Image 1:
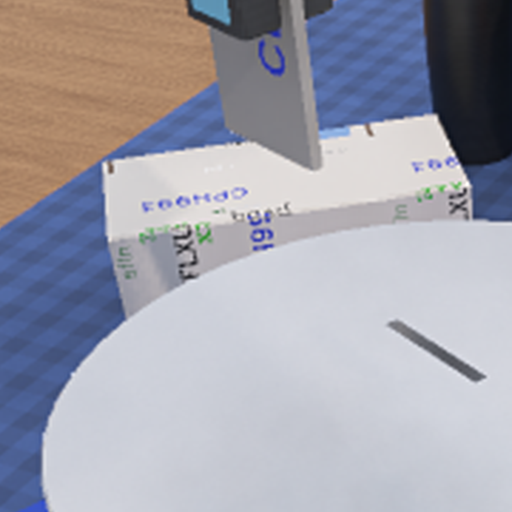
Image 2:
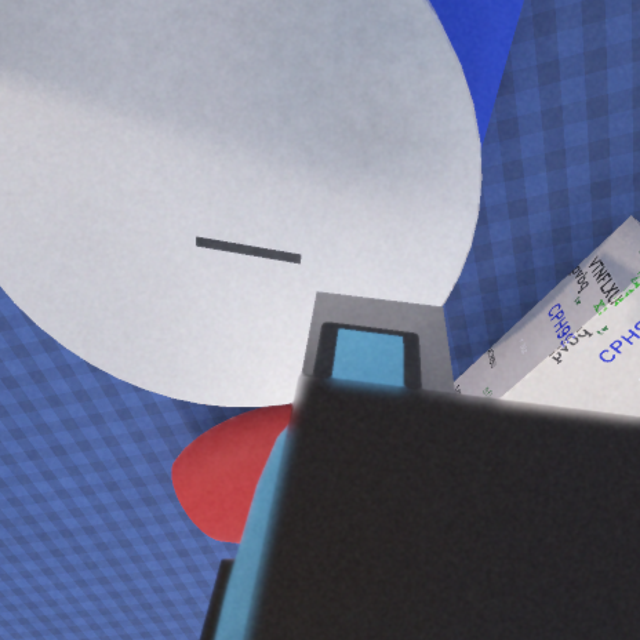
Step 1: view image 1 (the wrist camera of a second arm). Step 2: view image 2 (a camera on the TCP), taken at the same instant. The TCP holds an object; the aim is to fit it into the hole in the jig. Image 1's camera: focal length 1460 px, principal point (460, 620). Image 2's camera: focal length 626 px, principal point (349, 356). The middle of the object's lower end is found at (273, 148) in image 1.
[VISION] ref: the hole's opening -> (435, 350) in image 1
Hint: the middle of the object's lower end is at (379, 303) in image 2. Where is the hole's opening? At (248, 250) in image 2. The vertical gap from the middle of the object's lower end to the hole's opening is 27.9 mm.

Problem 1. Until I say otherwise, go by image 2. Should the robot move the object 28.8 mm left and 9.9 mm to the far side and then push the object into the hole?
No. Turn the object 3° clockwise, as seen from its tail end. Then make that move, and push it straight in.

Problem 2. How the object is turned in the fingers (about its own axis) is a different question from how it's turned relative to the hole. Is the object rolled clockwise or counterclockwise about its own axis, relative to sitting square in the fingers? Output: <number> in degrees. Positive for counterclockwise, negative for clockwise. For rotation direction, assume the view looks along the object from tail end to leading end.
0

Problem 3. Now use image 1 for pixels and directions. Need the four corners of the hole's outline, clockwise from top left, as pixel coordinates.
(385, 324), (397, 319), (487, 377), (475, 383)

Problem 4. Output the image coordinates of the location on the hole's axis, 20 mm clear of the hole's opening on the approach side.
(426, 239)

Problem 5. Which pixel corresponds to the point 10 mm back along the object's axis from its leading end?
(264, 87)

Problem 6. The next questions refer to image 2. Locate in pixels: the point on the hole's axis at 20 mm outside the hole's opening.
(231, 293)

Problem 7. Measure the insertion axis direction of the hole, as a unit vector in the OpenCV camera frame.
[0.05, -0.58, 0.82]

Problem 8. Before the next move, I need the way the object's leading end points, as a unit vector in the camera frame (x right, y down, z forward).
[0.05, -0.58, 0.82]

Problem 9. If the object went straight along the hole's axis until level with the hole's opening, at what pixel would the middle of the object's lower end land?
(380, 240)

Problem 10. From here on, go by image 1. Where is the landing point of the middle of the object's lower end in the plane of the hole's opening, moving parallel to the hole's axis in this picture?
(296, 300)

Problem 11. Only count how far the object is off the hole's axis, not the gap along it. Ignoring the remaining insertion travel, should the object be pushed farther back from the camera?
No.

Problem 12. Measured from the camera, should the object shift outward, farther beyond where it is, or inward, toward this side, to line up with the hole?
Inward
